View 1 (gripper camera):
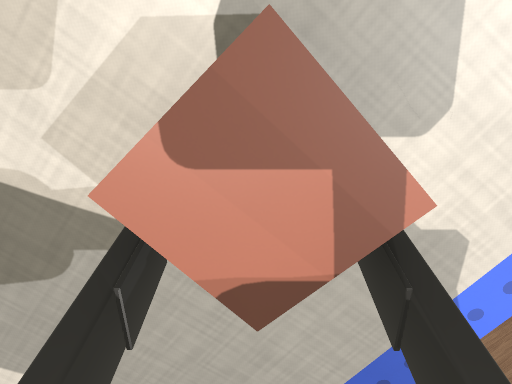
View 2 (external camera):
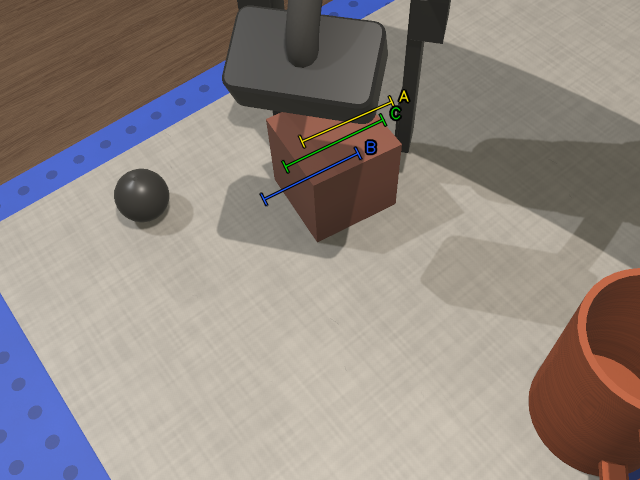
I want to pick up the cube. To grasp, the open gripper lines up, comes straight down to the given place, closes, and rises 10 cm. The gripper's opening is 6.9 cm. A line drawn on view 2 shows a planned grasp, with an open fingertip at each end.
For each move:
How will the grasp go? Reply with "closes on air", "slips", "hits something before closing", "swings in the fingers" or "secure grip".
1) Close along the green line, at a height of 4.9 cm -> secure grip
